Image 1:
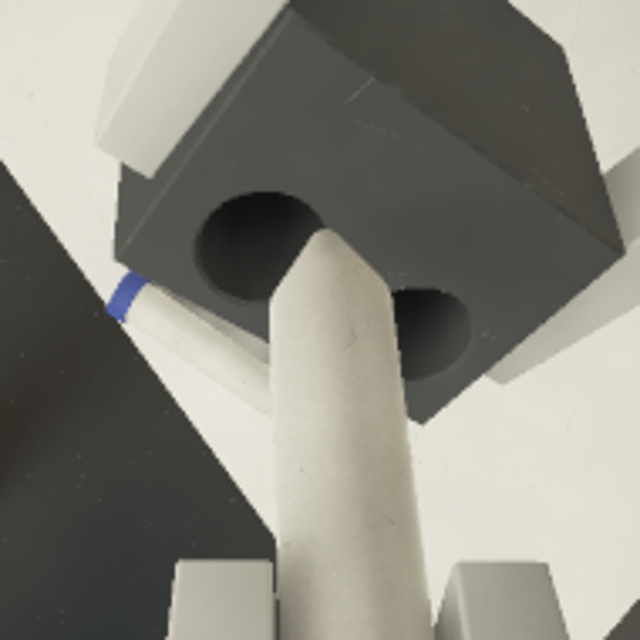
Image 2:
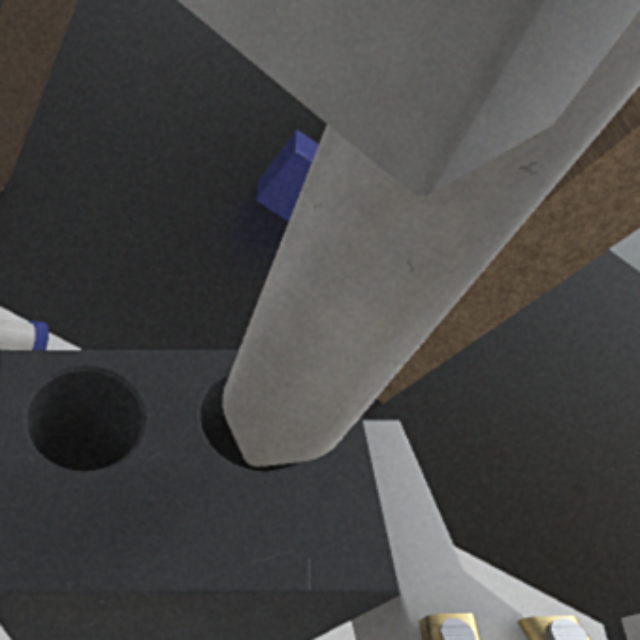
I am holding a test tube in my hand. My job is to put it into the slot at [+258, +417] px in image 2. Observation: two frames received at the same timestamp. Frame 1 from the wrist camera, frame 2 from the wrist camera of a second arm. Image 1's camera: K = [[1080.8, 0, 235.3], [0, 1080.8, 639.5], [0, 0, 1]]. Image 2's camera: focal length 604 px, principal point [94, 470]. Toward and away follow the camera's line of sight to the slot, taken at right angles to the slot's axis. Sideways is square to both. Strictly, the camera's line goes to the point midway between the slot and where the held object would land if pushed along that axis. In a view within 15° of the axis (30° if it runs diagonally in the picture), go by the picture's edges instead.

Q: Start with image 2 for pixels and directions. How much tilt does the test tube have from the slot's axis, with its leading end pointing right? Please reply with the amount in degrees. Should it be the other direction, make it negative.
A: -1.0

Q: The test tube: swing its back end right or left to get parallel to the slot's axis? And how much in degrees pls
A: left, 1.0 degrees

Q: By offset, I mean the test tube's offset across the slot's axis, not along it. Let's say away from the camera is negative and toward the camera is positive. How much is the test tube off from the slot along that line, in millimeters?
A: +10.1 mm

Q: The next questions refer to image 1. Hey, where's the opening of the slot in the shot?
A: [263, 252]

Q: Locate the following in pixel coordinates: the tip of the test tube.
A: [325, 241]

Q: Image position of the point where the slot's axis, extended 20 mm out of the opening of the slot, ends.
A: [266, 349]

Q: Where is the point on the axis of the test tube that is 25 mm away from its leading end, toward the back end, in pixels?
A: [335, 369]

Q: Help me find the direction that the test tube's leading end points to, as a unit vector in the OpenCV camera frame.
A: [0.00, -0.83, 0.55]

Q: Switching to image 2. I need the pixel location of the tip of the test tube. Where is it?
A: [256, 454]

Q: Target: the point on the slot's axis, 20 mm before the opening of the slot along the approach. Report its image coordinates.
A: [295, 342]

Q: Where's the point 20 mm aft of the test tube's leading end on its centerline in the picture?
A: [299, 380]

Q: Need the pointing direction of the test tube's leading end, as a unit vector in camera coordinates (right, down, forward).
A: [-0.01, 0.41, 0.91]

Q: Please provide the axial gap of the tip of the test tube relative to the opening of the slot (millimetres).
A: 6.1 mm

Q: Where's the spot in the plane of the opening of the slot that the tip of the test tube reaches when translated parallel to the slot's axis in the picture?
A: [247, 471]

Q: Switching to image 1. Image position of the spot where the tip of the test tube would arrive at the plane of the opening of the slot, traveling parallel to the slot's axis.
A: [322, 213]

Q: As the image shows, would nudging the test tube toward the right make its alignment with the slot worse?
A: Yes

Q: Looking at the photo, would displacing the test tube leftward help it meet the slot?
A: Yes
